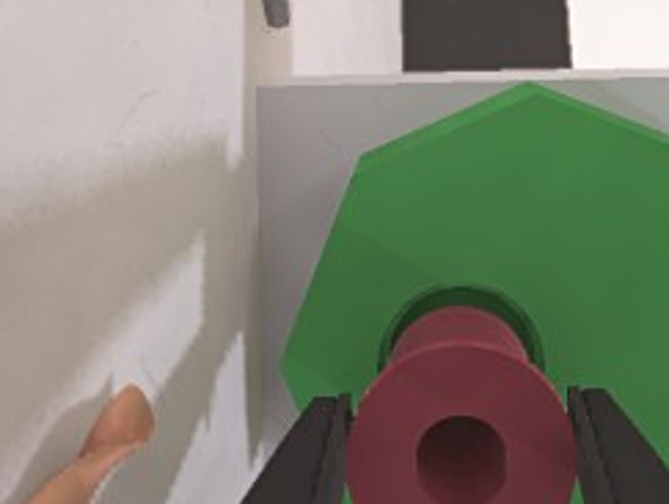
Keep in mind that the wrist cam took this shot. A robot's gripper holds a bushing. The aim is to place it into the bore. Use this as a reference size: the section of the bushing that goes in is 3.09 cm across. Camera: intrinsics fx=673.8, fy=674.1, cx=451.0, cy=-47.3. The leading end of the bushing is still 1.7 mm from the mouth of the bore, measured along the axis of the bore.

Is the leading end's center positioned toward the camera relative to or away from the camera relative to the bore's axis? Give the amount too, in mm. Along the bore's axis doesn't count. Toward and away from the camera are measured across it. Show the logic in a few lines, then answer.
Leading end at [458, 378], bore at [461, 365]
Gap along the axis ≈ 1.7 mm
Pushed straight in, it lands at [458, 373]
Its miss has a component of 7.0 px away from the camera
Scale that way ≈ 4.62 px/mm
Offset = 7.0 / 4.62 = 1.5 mm
Answer: away, 1.5 mm
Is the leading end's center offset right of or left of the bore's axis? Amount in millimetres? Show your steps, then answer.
Leading end at [458, 378], bore at [461, 365]
Gap along the axis ≈ 1.7 mm
Pushed straight in, it lands at [458, 373]
Its miss has a component of 2.9 px left
Scale that way ≈ 4.59 px/mm
Offset = 2.9 / 4.59 = 0.6 mm
Answer: left, 0.6 mm
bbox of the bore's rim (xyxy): [386, 291, 535, 441]
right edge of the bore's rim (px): [535, 362]
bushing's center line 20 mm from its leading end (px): [460, 444]
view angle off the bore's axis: 31°
